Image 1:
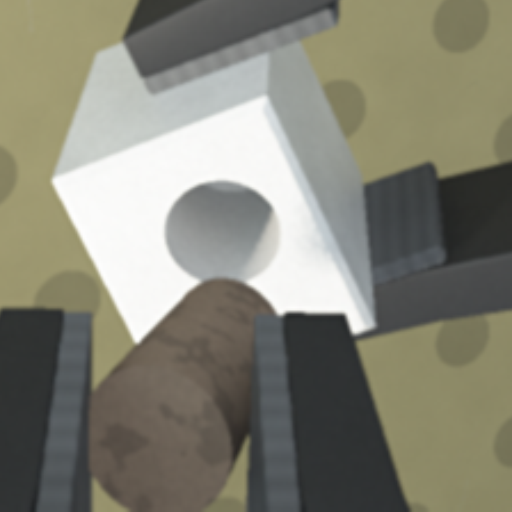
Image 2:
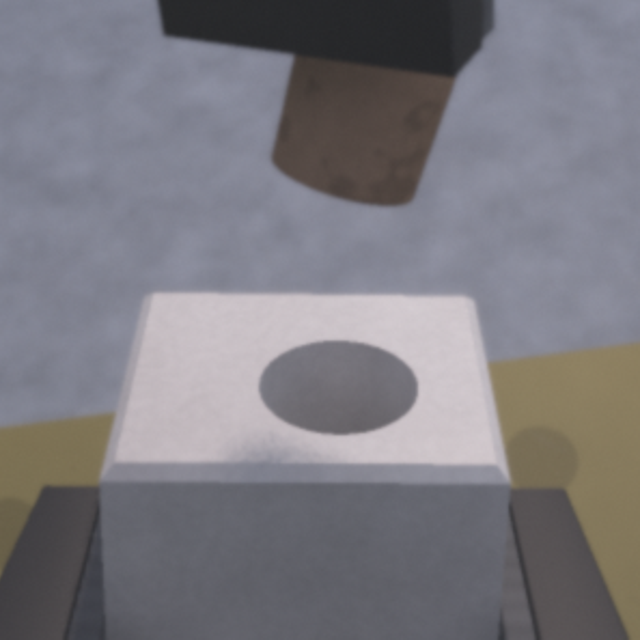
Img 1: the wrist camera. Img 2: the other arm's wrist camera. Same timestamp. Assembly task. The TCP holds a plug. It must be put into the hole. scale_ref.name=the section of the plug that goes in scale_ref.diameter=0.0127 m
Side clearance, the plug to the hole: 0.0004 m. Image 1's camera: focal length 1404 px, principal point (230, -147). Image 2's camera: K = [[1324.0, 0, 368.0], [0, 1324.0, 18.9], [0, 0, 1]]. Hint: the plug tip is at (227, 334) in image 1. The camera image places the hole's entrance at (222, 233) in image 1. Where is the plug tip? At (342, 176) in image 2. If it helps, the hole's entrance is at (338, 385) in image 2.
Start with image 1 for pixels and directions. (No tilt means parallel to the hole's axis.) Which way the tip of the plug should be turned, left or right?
It should be turned to the left.
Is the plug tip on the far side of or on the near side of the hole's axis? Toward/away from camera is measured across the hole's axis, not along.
near side
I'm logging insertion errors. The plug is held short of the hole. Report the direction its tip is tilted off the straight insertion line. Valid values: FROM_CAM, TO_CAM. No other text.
FROM_CAM
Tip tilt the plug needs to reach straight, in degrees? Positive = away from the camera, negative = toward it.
-9°
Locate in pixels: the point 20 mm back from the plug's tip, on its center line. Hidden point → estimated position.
(164, 430)
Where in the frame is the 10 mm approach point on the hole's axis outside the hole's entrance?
(217, 281)
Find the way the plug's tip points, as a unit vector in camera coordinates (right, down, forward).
[0.27, -0.08, 0.96]
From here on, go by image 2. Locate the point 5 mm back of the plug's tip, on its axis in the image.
(360, 116)
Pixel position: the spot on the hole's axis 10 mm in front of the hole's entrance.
(341, 280)
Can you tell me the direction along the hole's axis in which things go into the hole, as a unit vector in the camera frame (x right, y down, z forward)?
[-0.03, 0.94, 0.33]
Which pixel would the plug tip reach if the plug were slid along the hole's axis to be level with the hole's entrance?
(336, 396)
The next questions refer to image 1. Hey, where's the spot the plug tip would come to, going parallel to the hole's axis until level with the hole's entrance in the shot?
(236, 229)
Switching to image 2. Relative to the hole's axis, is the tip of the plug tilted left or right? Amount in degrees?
left, 14°
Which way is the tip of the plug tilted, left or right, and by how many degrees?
Left, 14 degrees
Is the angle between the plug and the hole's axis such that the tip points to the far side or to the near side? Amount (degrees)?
near side, 9°
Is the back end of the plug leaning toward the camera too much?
No
